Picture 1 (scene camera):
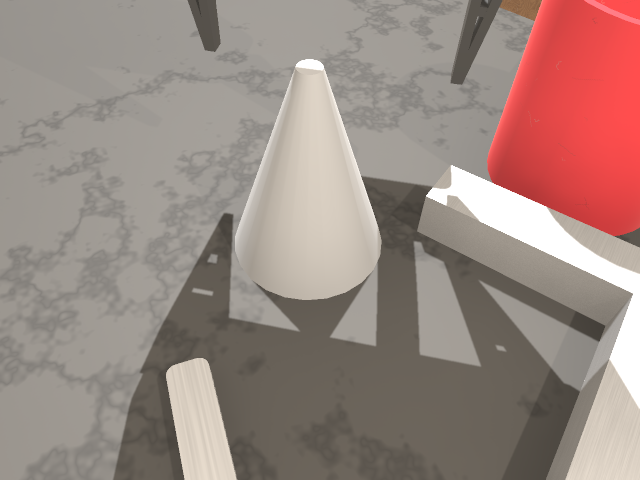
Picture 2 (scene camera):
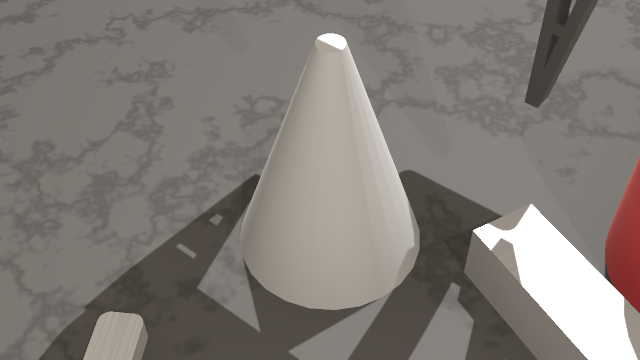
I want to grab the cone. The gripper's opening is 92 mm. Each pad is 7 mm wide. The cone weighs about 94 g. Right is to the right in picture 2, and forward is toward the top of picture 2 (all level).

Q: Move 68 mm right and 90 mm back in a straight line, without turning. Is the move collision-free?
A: Yes
